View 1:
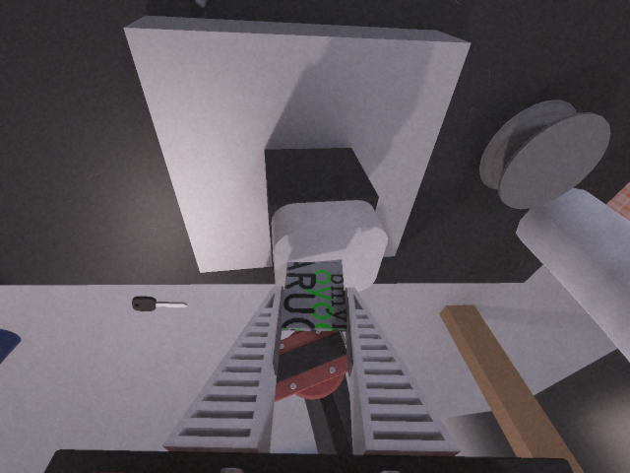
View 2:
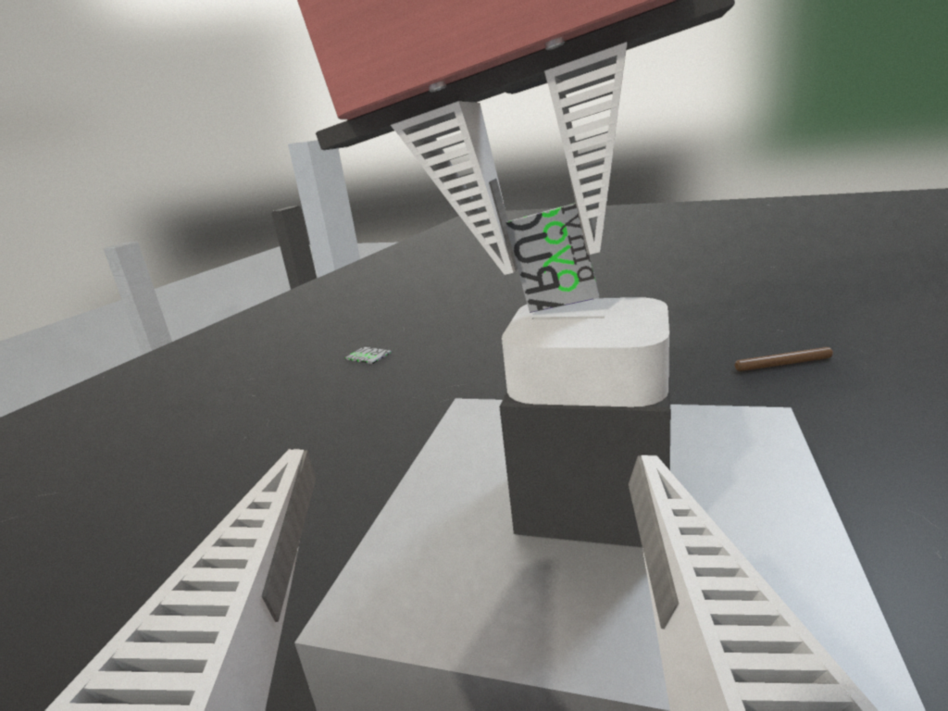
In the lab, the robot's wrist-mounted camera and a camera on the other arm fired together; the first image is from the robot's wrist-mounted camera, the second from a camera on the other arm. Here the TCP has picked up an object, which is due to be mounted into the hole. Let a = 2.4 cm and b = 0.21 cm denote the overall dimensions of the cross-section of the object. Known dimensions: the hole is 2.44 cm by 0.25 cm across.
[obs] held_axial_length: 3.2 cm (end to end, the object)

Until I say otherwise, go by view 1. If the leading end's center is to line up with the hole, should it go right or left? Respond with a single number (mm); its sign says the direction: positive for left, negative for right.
-0.8
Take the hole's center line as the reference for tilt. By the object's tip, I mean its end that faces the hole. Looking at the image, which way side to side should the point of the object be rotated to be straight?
Left
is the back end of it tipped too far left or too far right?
left
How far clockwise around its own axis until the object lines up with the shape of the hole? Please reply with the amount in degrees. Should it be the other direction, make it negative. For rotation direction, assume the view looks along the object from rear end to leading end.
3
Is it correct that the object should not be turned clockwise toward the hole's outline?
No
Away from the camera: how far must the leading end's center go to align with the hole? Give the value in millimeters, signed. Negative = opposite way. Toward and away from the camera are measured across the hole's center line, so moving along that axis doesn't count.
4.0
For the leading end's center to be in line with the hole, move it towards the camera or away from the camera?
away
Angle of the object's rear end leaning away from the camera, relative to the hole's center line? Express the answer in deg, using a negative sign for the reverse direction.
-3
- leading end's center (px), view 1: (314, 263)
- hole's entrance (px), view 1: (316, 263)
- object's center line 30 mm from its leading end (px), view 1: (313, 324)
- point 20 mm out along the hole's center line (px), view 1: (324, 299)
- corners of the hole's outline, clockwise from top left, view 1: (289, 263), (342, 259), (341, 263), (289, 267)
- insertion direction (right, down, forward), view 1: [-0.17, -0.68, 0.72]
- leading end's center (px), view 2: (563, 305)
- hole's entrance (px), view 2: (567, 317)
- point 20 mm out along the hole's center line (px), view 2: (564, 259)
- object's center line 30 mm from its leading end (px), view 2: (542, 218)
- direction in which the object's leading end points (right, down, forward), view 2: [0.28, 0.91, 0.31]
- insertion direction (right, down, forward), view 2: [0.12, 0.92, 0.38]
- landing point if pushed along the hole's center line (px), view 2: (564, 314)
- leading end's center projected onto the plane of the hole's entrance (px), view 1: (313, 258)
